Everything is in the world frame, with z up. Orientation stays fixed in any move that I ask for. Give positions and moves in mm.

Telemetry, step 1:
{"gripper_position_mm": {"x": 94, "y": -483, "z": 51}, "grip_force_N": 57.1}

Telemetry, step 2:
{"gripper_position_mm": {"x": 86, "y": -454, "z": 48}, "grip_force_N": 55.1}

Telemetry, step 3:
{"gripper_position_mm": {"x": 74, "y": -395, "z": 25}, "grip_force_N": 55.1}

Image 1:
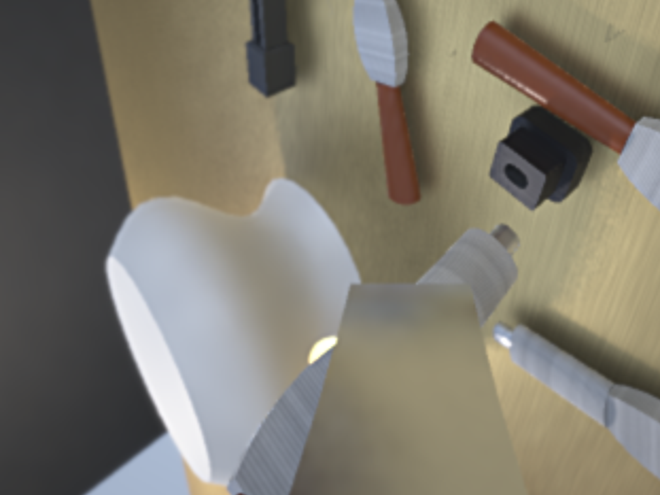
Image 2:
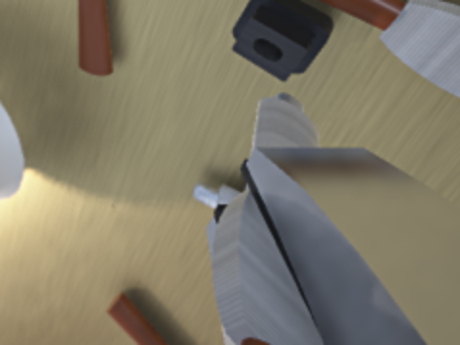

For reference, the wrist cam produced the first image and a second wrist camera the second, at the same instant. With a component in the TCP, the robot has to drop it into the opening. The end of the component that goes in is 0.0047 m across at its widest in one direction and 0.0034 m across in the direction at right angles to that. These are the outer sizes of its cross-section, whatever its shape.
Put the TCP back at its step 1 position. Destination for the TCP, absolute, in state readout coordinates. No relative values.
{"x": 94, "y": -483, "z": 51}
